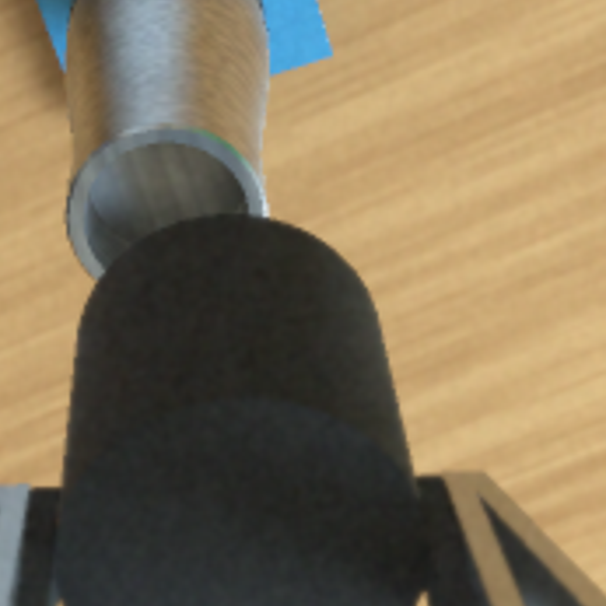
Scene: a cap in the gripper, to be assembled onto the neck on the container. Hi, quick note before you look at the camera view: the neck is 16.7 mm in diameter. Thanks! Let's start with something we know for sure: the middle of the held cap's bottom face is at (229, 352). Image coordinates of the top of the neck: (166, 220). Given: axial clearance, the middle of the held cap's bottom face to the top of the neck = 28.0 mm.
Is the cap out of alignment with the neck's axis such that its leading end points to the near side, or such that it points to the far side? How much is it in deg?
0.0°
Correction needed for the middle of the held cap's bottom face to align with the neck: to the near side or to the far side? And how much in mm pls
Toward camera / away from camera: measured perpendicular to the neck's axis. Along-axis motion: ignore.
Far side, 2 mm
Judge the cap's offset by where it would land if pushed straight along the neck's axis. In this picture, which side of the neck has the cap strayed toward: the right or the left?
It has strayed toward the right.
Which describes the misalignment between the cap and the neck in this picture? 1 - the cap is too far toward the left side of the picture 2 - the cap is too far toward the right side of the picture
2
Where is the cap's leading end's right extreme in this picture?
(381, 348)
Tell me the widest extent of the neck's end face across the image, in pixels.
203 px
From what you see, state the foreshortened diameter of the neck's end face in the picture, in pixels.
185 px
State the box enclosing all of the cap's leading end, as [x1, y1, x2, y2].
[76, 212, 380, 482]
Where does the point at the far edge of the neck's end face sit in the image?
(170, 311)
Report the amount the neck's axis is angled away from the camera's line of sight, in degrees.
23.5°
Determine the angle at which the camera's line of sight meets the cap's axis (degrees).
27.9°
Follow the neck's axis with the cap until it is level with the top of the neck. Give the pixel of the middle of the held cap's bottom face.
(218, 191)
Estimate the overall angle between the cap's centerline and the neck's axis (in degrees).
0.1°
